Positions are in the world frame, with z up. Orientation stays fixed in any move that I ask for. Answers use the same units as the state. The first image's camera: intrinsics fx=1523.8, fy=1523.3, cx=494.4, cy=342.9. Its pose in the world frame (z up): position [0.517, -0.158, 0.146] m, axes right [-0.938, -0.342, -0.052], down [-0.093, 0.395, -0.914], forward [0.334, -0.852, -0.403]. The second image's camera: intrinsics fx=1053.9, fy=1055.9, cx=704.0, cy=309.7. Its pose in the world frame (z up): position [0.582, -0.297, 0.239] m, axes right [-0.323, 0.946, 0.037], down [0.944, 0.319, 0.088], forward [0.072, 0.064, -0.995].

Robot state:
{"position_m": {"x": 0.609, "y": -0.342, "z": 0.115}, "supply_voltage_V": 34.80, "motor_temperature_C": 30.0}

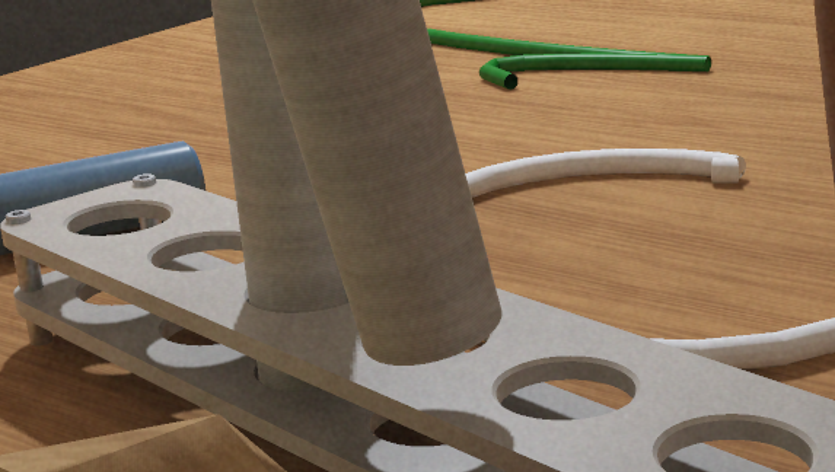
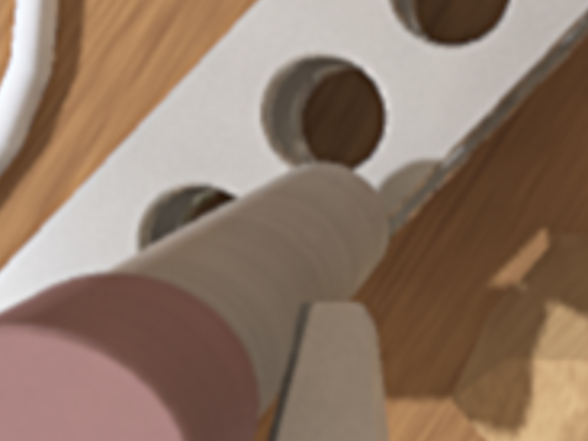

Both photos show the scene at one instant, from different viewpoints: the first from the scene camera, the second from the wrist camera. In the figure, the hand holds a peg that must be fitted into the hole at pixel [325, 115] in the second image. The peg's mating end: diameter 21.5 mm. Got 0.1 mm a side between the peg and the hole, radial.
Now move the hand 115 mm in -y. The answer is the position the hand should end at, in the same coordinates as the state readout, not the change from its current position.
{"x": 0.609, "y": -0.457, "z": 0.115}

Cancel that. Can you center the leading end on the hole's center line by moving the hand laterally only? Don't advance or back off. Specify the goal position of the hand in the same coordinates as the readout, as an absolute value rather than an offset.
{"x": 0.591, "y": -0.351, "z": 0.115}

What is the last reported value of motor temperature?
30.0 C
